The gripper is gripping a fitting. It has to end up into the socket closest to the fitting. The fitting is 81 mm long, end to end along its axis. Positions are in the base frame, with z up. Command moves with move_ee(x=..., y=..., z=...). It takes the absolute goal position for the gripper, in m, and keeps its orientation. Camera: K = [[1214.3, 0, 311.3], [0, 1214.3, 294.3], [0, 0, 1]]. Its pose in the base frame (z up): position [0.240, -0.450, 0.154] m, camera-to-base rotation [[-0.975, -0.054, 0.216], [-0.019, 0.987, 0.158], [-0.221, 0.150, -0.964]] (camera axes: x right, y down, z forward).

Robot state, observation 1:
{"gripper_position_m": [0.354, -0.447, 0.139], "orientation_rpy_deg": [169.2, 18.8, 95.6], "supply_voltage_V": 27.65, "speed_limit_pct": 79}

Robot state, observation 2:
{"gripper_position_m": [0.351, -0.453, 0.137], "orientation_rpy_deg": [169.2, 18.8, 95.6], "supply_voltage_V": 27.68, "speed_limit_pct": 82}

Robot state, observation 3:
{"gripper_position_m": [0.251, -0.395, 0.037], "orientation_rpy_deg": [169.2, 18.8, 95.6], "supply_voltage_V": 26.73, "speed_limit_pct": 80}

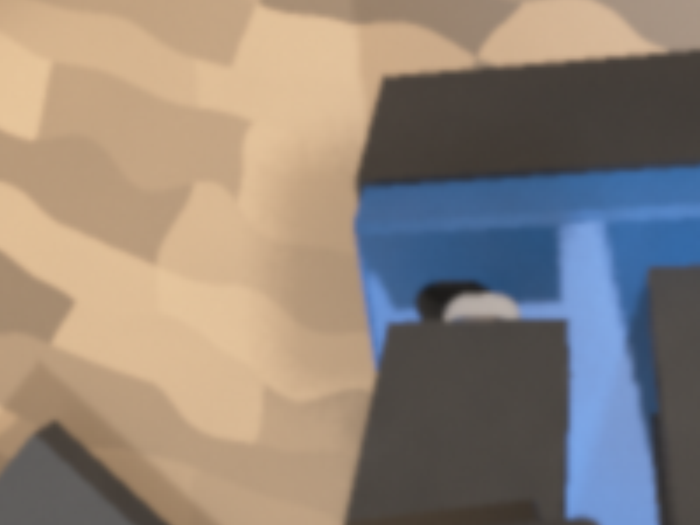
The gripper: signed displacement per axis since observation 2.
[-0.100, 0.058, -0.100]

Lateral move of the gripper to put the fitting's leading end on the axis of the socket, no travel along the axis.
move_ee(x=0.255, y=-0.395, z=0.037)

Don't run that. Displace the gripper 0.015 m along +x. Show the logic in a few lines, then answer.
Now at [0.251, -0.395, 0.037]
Move by [0.015, 0.000, 0.000]
x: 0.251 + 0.015 = 0.266
y: -0.395 + 0.000 = -0.395
z: 0.037 + 0.000 = 0.037
Answer: move_ee(x=0.266, y=-0.395, z=0.037)
